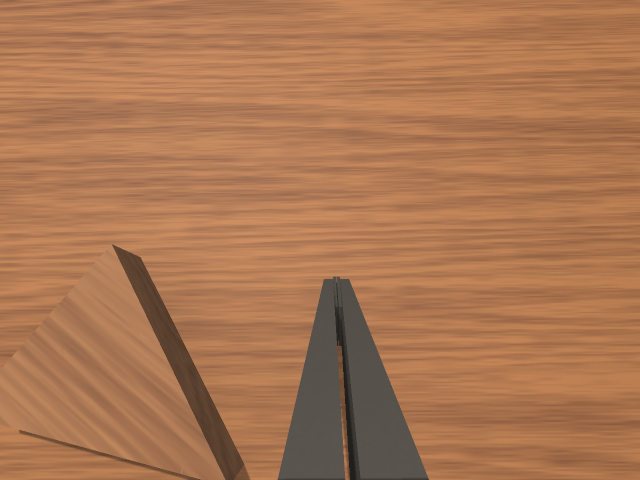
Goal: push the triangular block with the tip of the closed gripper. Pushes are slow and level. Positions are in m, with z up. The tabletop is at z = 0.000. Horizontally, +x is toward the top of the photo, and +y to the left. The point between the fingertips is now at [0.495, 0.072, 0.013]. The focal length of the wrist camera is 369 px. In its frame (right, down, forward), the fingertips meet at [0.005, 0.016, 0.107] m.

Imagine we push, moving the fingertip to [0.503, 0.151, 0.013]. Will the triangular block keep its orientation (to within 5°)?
No.

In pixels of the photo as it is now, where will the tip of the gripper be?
[72, 269]

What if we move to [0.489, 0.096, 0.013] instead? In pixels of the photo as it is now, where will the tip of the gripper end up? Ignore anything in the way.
[253, 313]

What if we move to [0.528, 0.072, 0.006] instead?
[334, 197]

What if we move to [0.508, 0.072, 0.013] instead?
[335, 249]
